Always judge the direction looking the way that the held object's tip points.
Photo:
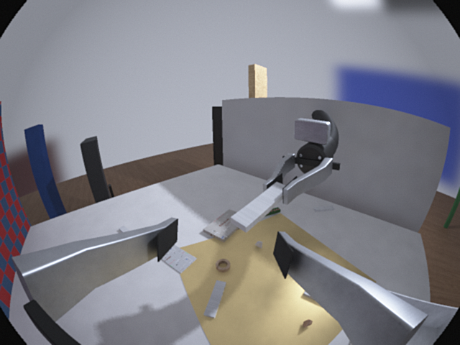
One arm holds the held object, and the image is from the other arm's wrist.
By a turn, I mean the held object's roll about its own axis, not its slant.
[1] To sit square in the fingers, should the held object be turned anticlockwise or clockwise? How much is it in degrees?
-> Clockwise, 9.7°
